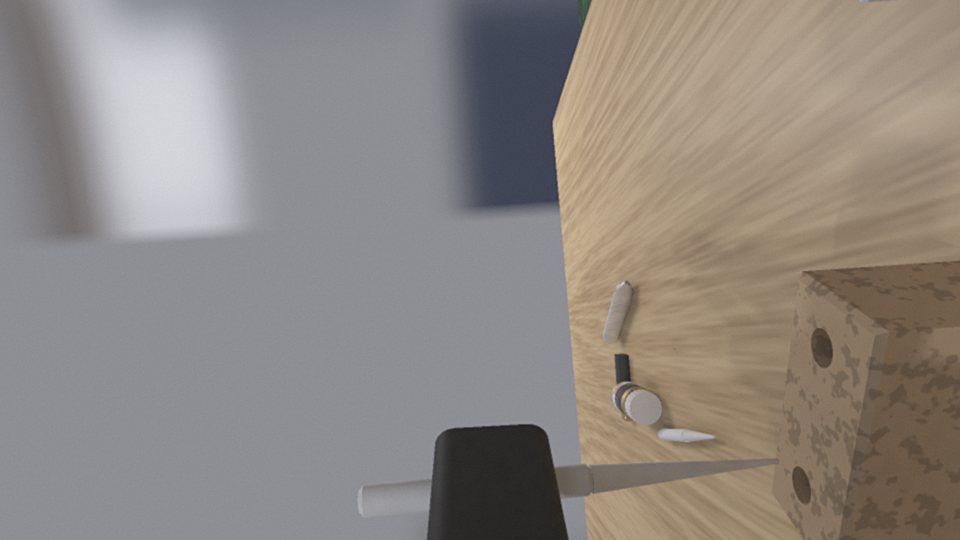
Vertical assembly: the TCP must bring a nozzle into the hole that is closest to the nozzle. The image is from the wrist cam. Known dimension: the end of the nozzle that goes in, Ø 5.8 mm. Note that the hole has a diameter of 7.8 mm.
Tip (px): (777,461)
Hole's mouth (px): (801,485)
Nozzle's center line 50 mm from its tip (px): (538,484)
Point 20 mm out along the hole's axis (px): (706,491)
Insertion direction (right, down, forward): [1.00, -0.07, 0.01]
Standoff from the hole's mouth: 0.005 m
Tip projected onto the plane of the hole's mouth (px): (803,459)
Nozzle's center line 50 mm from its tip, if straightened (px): (537,477)

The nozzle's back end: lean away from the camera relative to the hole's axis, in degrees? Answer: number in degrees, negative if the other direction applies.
-0.7

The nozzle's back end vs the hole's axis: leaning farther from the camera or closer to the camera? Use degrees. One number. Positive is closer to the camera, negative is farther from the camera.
+0.7

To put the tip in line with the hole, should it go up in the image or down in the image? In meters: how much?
Down, 0.005 m

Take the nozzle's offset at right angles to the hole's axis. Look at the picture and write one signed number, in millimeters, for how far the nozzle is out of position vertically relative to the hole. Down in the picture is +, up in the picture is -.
-5 mm

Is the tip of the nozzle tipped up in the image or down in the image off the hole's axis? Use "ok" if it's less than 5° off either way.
ok

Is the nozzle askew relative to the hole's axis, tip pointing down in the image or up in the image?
Up

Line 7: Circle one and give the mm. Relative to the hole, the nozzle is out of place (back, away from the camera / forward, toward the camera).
Forward, toward the camera, 4 mm
